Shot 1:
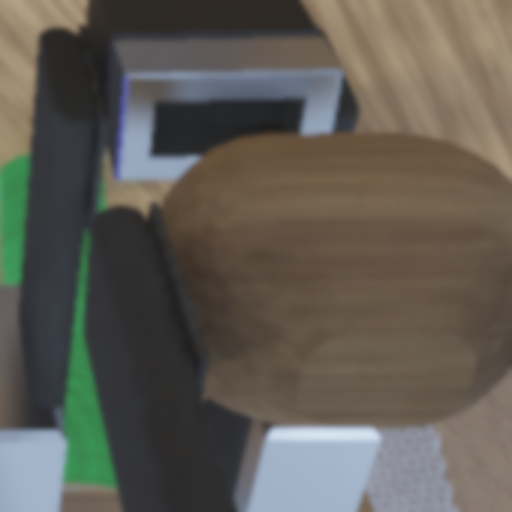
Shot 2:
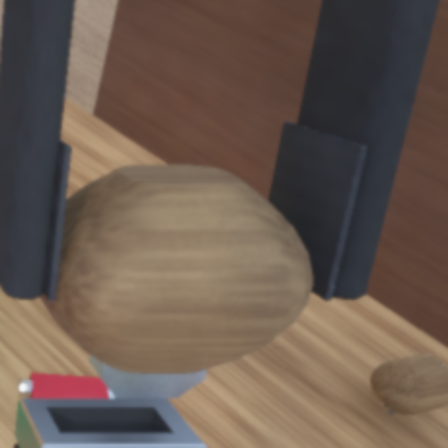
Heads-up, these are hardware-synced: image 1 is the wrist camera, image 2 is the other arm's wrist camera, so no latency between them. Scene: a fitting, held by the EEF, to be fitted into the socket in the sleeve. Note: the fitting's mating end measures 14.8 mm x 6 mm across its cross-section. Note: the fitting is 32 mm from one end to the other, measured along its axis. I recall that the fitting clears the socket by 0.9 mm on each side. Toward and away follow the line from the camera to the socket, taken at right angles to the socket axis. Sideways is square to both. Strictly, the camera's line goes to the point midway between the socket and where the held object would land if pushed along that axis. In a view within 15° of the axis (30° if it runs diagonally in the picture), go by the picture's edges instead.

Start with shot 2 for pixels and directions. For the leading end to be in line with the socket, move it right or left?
Left

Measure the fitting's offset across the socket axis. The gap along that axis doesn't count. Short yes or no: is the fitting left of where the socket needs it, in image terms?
No

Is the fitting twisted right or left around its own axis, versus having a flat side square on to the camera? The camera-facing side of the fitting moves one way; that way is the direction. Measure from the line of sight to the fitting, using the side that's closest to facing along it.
Right

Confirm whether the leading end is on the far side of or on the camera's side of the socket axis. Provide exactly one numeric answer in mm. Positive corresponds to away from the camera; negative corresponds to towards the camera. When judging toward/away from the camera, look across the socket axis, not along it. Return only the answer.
+1.8

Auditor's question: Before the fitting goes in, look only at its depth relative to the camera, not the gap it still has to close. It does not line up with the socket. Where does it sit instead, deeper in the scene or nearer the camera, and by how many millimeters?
Deeper in the scene, 1.8 mm
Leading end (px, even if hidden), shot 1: (278, 151)
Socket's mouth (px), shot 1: (226, 128)
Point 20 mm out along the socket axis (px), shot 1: (278, 250)
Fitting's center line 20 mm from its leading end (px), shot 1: (339, 281)
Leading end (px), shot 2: (142, 392)
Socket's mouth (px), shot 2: (108, 419)
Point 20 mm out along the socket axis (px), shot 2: (127, 294)
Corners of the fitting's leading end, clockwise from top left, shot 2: (107, 386), (167, 386), (177, 397), (115, 397)
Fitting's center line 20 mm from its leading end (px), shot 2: (163, 263)
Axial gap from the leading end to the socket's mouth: 4.6 mm
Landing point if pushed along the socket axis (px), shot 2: (137, 419)
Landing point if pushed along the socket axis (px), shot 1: (267, 126)

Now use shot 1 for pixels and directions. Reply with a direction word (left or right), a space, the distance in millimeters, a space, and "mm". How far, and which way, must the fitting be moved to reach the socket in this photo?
left 4.0 mm

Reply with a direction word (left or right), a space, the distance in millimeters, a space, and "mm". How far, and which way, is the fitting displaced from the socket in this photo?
right 4.0 mm
